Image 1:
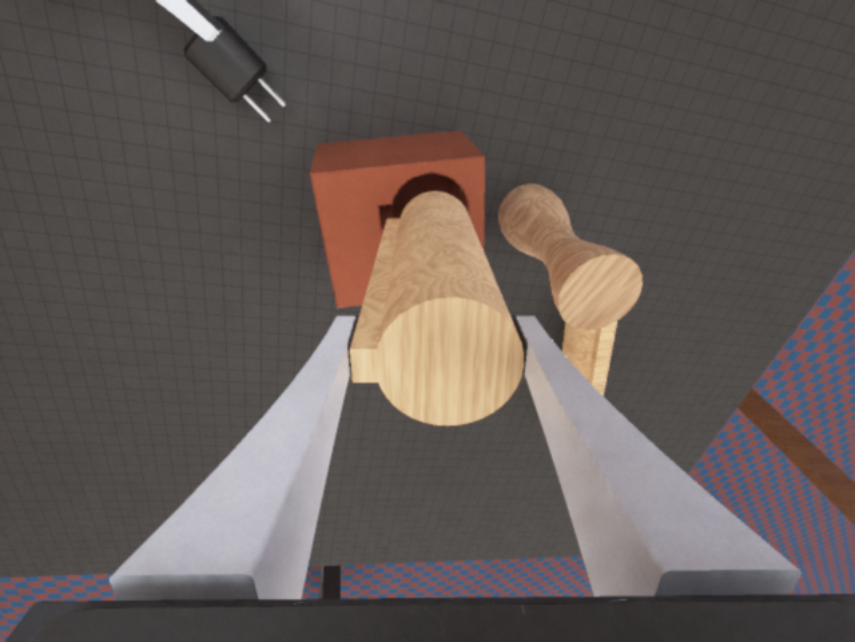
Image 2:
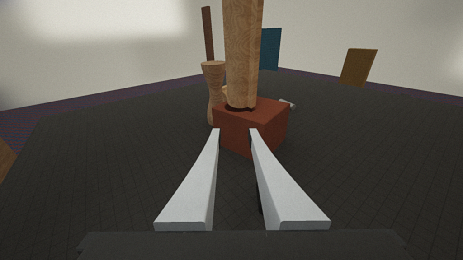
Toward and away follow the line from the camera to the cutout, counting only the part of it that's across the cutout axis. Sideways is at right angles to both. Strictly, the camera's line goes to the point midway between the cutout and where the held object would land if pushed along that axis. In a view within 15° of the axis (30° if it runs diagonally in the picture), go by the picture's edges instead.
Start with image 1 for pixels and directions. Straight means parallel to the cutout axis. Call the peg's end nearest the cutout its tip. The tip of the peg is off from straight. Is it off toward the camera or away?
away
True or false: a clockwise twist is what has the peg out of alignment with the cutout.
True
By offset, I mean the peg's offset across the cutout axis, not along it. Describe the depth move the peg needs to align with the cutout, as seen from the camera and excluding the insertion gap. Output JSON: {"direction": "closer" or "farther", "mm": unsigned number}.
{"direction": "closer", "mm": 7}
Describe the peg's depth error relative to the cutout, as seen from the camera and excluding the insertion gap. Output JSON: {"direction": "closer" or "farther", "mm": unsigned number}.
{"direction": "farther", "mm": 7}
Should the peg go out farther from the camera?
No
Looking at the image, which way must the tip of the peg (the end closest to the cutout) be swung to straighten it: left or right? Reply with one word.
left
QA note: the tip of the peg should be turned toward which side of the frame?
Left
